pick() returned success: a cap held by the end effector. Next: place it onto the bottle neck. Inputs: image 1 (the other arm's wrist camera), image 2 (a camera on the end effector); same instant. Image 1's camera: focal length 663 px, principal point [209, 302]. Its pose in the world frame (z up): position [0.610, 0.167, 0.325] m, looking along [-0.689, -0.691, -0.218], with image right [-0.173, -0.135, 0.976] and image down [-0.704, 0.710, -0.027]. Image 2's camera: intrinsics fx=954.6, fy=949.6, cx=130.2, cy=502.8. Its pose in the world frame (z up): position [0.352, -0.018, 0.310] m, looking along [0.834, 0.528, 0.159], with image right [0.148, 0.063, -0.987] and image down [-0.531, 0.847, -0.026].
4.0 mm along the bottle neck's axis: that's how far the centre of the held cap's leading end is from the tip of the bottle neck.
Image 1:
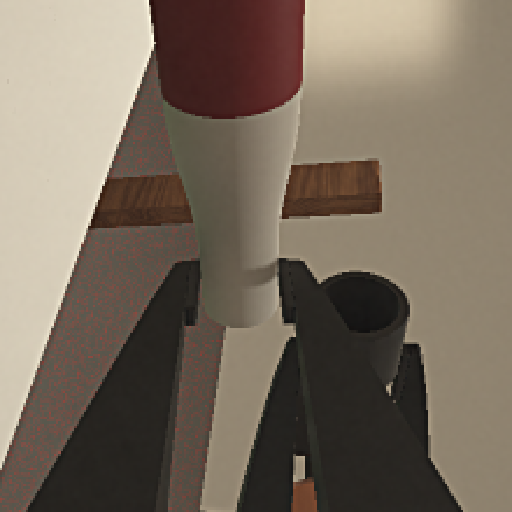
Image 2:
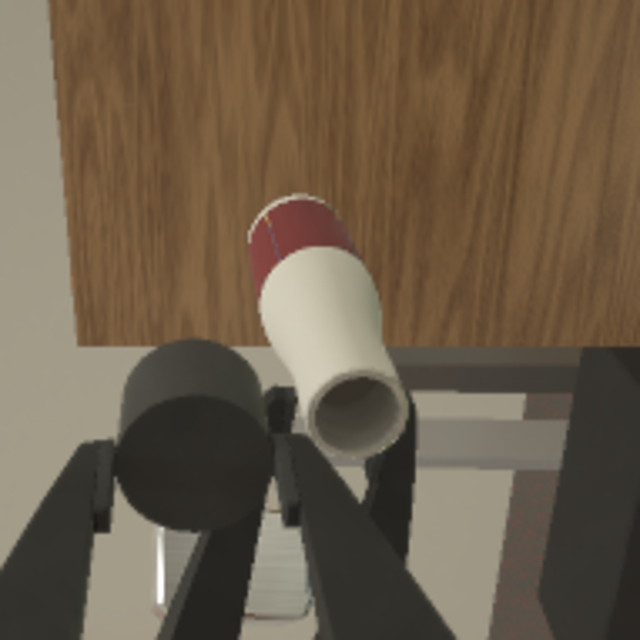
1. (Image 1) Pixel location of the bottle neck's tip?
[240, 302]

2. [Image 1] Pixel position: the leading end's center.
[359, 303]

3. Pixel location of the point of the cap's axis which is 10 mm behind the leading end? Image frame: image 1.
[356, 331]

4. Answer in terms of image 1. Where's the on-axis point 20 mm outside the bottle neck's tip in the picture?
[243, 356]

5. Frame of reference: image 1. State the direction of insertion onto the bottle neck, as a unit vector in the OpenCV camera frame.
[-0.07, -0.70, -0.71]

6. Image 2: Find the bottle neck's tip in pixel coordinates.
[357, 415]

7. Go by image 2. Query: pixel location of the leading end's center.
[192, 403]

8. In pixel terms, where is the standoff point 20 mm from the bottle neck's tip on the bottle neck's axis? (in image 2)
[378, 474]

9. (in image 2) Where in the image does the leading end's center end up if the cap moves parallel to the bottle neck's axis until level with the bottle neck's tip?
[192, 393]

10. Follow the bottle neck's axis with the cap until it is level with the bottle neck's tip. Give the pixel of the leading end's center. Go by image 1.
[361, 291]

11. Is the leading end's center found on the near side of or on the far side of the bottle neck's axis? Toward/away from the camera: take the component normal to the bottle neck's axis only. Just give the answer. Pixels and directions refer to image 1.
Far side

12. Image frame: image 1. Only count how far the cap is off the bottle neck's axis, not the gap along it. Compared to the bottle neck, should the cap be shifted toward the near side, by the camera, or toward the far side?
Toward the near side, 5.2 mm.

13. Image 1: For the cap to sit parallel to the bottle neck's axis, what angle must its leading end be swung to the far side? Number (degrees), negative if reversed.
0

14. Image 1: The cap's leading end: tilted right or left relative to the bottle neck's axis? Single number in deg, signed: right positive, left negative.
0
